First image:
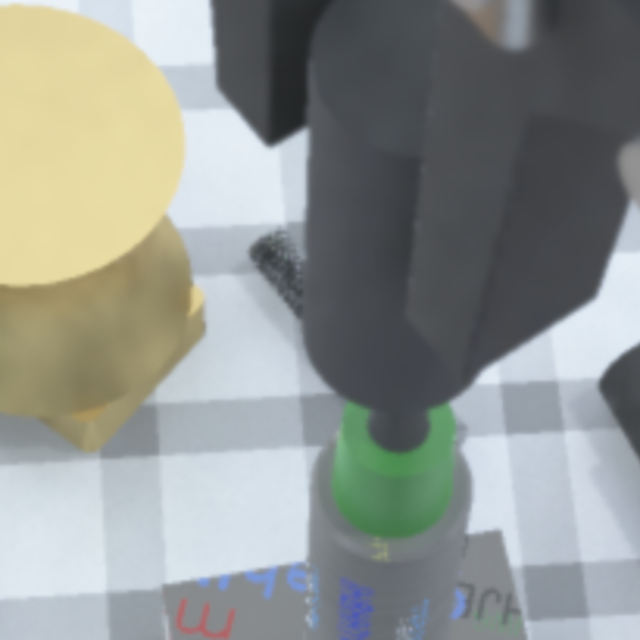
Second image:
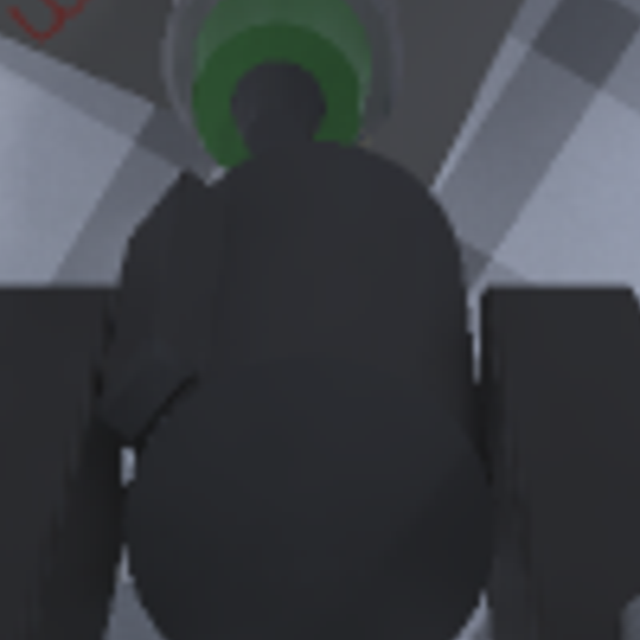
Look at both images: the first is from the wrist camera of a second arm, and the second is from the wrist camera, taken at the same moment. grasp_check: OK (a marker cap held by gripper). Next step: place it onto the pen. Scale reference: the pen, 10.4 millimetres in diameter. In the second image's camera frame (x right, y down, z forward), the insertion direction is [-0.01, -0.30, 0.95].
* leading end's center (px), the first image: (397, 330)
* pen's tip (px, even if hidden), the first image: (403, 382)
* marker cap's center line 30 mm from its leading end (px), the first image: (422, 88)
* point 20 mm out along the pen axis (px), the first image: (418, 249)
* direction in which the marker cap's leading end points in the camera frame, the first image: [-0.03, 0.39, 0.92]
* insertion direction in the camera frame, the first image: [-0.03, 0.39, 0.92]
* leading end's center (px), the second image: (318, 280)
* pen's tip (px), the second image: (275, 138)
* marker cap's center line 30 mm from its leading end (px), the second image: (310, 504)
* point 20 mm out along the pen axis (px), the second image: (264, 242)
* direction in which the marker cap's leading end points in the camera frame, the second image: [-0.01, -0.30, 0.95]
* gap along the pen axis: 15.0 mm
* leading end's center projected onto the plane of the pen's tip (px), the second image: (321, 199)
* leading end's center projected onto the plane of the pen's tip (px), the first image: (387, 426)
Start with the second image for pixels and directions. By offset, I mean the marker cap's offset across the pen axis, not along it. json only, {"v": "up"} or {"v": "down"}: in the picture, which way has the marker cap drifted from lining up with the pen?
{"v": "down"}
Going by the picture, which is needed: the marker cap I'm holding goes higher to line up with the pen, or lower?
higher
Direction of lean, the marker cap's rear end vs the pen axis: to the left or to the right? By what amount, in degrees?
0 degrees
